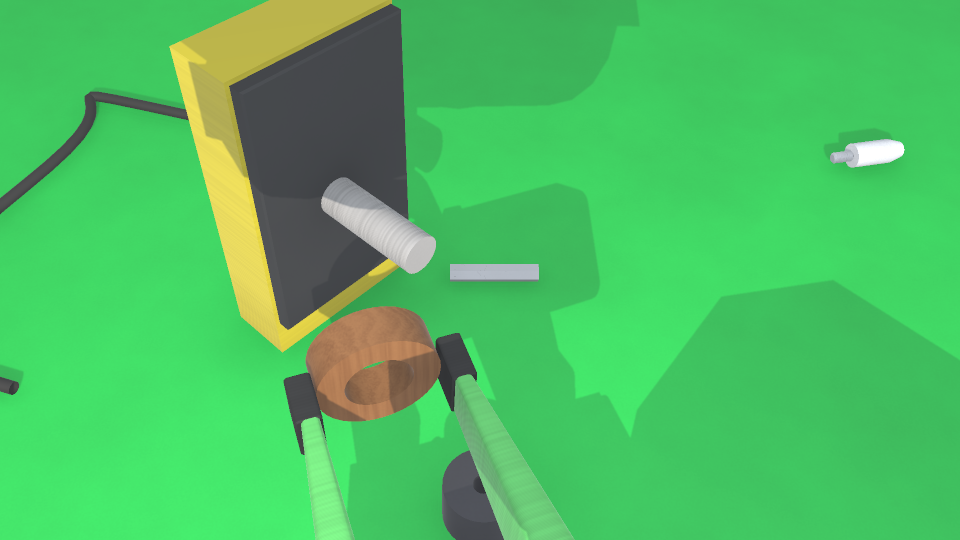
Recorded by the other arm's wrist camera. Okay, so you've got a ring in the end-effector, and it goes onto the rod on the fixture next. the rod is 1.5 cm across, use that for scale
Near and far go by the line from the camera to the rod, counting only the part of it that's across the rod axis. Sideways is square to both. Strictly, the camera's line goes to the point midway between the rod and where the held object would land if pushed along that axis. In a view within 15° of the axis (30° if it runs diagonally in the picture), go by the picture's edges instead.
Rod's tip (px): (420, 255)
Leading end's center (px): (367, 347)
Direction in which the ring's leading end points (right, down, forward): [-0.35, -0.71, 0.61]
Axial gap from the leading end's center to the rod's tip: 10.5 mm
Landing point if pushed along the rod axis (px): (345, 330)
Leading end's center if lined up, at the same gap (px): (442, 270)
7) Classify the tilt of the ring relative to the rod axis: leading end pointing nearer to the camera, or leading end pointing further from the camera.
Further
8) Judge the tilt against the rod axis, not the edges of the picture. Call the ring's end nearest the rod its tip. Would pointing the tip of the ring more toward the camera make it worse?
No
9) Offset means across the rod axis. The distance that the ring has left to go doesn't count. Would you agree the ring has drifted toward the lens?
Yes
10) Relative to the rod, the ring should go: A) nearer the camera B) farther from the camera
B
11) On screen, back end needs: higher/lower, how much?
Higher, 24°
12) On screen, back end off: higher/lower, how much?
Lower, 24°
